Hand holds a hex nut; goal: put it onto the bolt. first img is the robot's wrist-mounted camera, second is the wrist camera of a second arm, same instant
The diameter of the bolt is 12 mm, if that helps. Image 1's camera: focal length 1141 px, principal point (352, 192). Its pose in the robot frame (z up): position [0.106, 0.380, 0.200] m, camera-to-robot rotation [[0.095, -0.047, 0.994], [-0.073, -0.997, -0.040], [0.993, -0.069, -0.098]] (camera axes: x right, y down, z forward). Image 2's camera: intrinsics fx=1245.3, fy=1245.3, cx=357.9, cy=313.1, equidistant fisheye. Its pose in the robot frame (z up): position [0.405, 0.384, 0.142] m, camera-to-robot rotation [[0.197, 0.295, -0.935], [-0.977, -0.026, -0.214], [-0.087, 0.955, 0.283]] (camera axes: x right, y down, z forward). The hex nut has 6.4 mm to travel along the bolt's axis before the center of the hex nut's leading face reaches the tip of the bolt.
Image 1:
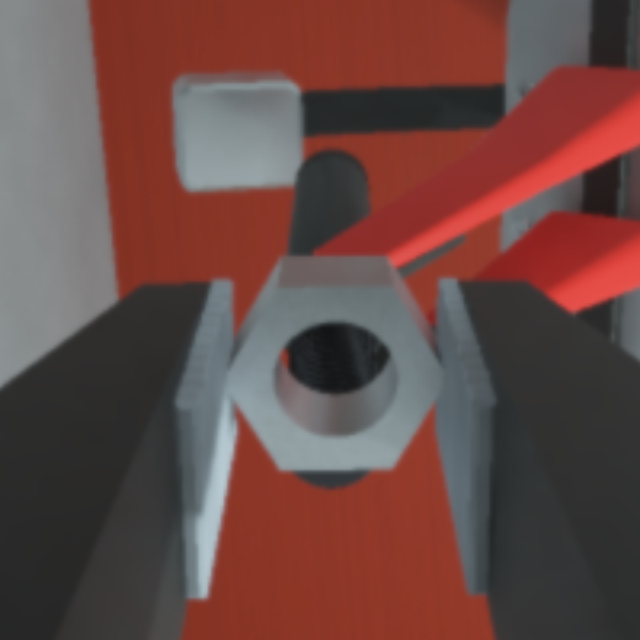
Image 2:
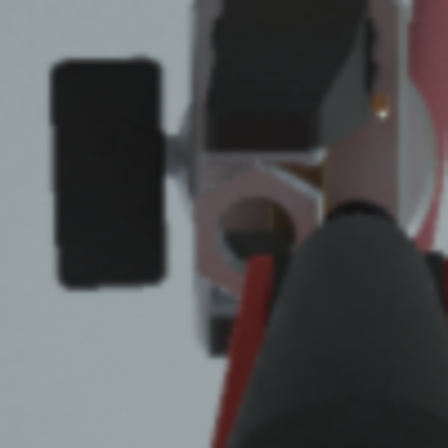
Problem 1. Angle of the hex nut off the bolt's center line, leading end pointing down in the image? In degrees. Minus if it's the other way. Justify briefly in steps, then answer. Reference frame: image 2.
Leading end at (255, 236)
10 mm back along its center line: (261, 228)
If it were straight, that would be at (261, 228)
The difference has a component of 0.0 px up in the image
At about 6.33 px/mm, that's 0.0 / 6.33 = 0.0 mm
Its back end leans asin(0.0 / 10) = 0° that way
Answer: 0

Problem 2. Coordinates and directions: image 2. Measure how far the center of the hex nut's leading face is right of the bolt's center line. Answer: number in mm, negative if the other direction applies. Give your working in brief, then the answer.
Leading end at (255, 236), bolt at (358, 238)
Gap along the axis ≈ 6.4 mm
Pushed straight on, it lands at (252, 242)
Its miss has a component of 106.1 px left
Scale that way ≈ 6.96 px/mm
Offset = 106.1 / 6.96 = 15.2 mm
Answer: -15.2

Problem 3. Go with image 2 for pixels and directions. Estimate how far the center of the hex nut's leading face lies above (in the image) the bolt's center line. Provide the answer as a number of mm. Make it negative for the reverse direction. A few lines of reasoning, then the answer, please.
Leading end at (255, 236), bolt at (358, 238)
Gap along the axis ≈ 6.4 mm
Pushed straight on, it lands at (252, 242)
Its miss has a component of 3.8 px down in the image
Scale that way ≈ 6.91 px/mm
Offset = 3.8 / 6.91 = 0.5 mm
Answer: -0.5
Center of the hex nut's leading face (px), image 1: (335, 341)
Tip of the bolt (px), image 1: (331, 445)
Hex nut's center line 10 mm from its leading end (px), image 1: (335, 379)
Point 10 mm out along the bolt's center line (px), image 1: (331, 488)
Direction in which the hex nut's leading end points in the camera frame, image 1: [-0.02, -0.24, 0.97]
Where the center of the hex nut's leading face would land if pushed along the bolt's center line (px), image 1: (335, 320)

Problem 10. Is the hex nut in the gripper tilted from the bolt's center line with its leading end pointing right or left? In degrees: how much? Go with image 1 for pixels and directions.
0°
